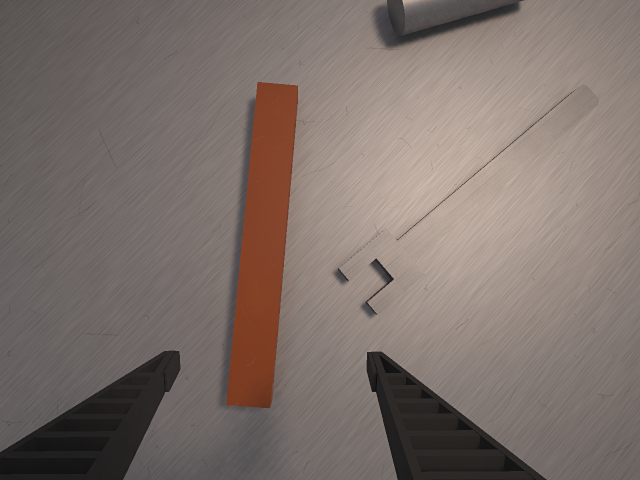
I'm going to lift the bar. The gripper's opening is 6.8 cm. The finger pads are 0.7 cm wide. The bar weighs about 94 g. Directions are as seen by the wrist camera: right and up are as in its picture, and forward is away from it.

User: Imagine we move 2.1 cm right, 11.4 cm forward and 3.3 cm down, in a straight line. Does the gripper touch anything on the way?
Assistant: Yes

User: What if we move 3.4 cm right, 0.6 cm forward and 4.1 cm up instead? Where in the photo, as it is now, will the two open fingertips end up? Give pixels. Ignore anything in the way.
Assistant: [274, 247] and [452, 249]

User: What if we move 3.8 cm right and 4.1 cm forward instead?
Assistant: [290, 336] and [439, 337]
